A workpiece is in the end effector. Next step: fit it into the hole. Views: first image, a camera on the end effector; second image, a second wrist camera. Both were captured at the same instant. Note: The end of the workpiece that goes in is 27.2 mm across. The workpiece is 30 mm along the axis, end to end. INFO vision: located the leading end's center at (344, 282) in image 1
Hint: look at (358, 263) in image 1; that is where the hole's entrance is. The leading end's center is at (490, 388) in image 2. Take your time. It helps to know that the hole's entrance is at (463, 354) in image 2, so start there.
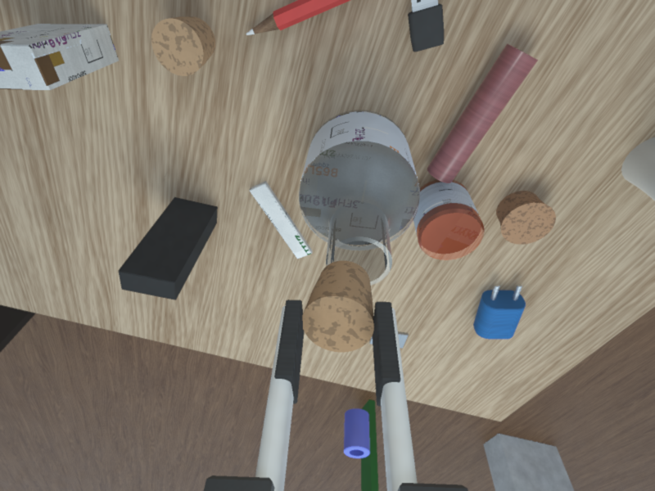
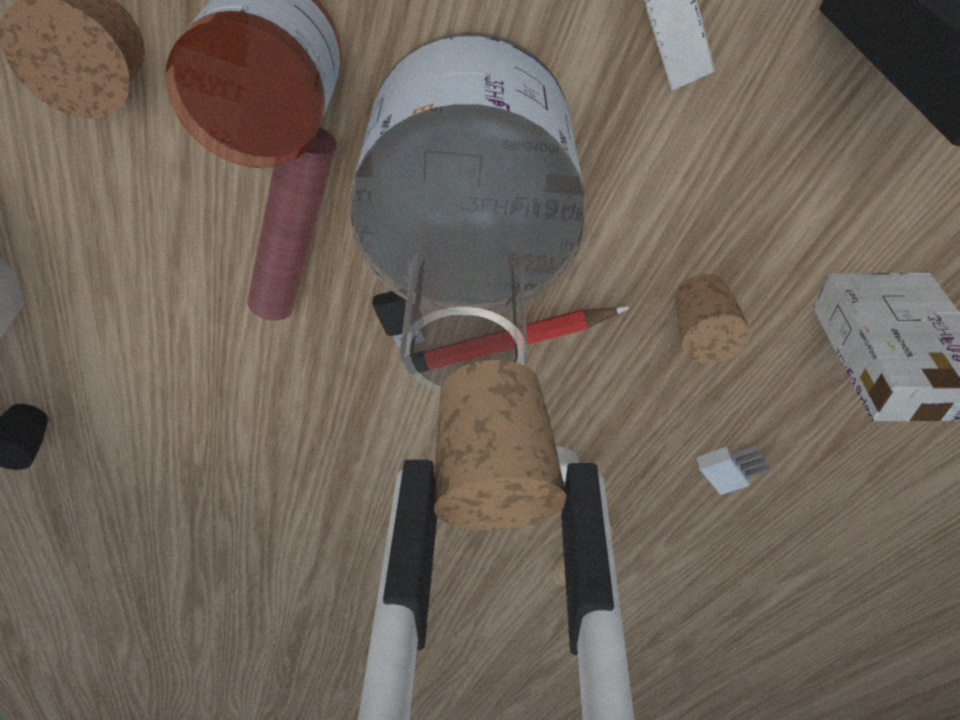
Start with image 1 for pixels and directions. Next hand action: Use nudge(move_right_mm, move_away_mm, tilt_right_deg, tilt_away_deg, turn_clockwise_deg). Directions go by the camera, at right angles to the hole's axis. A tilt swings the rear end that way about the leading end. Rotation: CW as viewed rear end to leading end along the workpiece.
nudge(6.7, -1.1, 4, 10, 0)
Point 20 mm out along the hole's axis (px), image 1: (358, 292)
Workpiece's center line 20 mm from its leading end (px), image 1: (340, 309)
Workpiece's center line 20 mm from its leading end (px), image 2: (496, 463)
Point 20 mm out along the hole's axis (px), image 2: (462, 415)
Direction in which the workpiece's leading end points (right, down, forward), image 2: [-0.07, -0.82, 0.57]
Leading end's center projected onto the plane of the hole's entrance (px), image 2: (489, 351)
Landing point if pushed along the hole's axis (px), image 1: (345, 264)
